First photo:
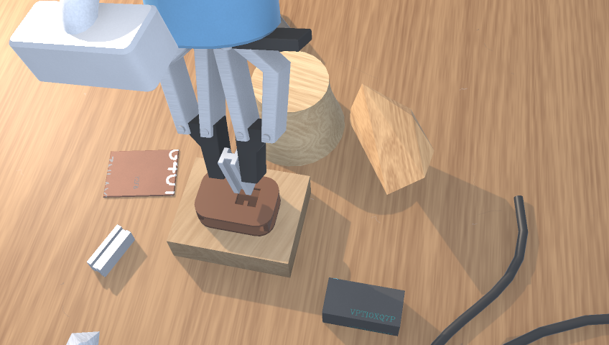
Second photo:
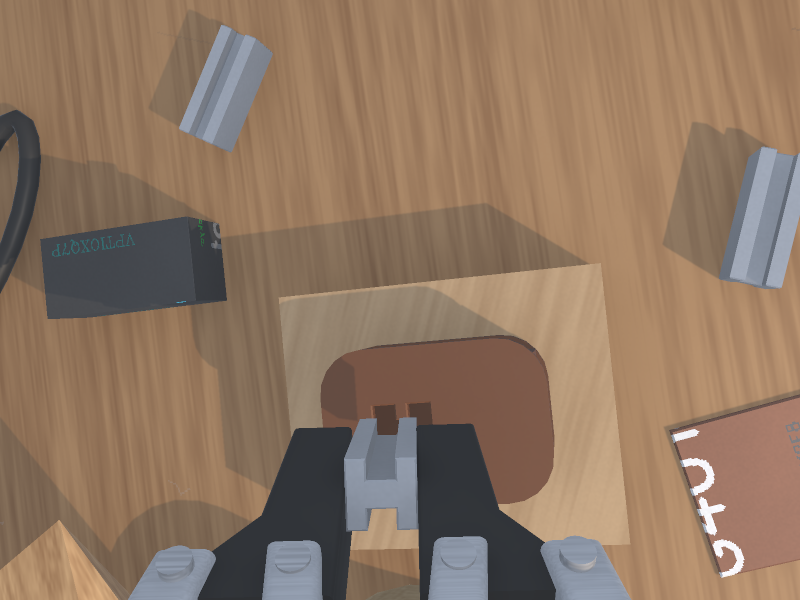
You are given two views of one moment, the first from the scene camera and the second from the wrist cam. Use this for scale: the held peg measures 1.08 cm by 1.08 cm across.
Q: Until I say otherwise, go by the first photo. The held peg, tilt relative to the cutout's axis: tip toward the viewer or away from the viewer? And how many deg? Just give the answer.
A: 8 degrees toward

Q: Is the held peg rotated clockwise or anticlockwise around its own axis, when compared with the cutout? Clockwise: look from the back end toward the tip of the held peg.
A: clockwise

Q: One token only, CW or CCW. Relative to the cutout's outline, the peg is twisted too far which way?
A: CW

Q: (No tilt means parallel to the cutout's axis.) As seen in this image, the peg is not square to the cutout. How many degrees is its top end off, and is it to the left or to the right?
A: 9 degrees, to the left

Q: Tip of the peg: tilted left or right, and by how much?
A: Right by 9°

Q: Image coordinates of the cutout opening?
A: x=247, y=196

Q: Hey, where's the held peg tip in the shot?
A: x=245, y=186

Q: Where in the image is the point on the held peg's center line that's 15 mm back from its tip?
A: x=237, y=171

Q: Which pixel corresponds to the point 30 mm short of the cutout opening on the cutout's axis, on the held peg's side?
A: x=241, y=170

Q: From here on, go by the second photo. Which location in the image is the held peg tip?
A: x=389, y=445

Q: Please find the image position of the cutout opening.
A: x=403, y=434

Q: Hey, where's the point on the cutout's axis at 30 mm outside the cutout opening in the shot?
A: x=361, y=468

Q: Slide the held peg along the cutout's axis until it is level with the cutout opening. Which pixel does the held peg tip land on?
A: x=402, y=434

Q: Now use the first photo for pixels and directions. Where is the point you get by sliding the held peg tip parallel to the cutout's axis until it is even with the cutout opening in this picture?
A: x=248, y=196
